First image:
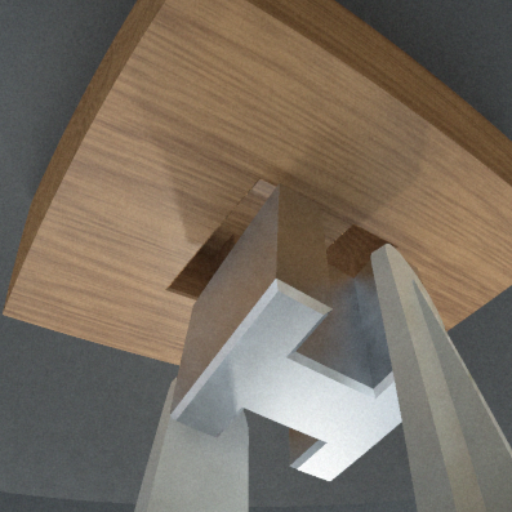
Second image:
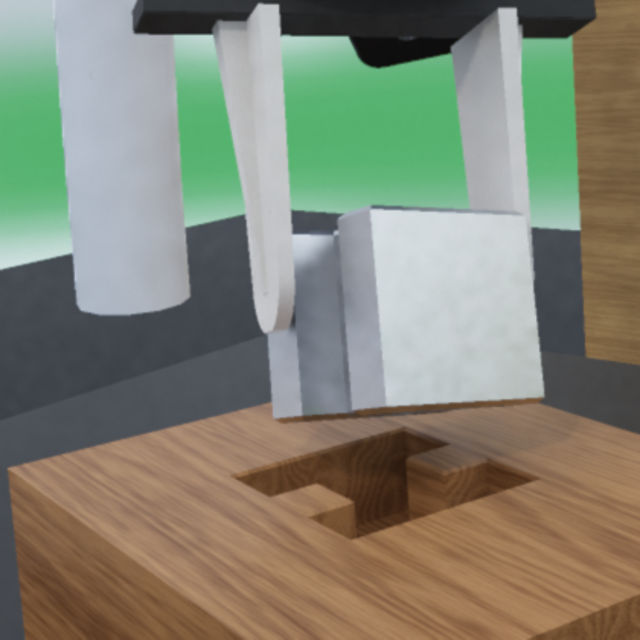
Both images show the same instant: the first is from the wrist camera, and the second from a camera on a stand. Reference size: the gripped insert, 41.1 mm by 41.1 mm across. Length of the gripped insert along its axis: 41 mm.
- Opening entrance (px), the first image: (280, 268)
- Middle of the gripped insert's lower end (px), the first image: (303, 284)
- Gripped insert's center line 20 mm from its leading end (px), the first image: (305, 335)
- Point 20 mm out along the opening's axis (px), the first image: (290, 328)
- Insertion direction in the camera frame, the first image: [-0.15, -0.77, 0.62]
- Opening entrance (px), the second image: (381, 477)
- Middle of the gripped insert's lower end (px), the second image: (407, 413)
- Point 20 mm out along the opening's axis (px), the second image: (375, 384)
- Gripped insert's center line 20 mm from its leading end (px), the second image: (398, 319)
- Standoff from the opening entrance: 11.8 mm
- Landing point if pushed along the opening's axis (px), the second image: (410, 467)
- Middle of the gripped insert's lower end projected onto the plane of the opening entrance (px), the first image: (296, 250)
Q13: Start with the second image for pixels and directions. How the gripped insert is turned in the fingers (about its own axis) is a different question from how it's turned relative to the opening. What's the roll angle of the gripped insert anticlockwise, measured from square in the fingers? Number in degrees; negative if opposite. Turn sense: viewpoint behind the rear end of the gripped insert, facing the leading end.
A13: 18
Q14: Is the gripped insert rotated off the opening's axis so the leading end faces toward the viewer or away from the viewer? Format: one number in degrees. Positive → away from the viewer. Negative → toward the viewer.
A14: -18
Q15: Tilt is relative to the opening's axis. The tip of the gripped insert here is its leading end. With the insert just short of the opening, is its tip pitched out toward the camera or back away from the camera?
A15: Out toward the camera
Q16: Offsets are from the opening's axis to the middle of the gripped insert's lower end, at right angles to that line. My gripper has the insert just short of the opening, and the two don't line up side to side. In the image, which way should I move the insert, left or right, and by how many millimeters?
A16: Left, 6.3 mm
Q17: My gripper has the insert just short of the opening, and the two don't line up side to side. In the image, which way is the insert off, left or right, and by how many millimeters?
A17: Right, 6.3 mm
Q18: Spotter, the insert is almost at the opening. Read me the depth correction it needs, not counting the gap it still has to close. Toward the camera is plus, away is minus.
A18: +5.1 mm
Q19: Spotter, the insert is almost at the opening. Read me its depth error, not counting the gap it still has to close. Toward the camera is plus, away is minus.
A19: -5.1 mm
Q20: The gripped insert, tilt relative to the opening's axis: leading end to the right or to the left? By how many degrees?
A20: 1 degree right
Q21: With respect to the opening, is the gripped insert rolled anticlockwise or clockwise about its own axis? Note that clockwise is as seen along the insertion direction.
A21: Anticlockwise
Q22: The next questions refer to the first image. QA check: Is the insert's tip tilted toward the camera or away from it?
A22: The tip is tilted 18° away from the camera.
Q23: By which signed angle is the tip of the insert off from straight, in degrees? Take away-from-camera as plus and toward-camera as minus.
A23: +18°
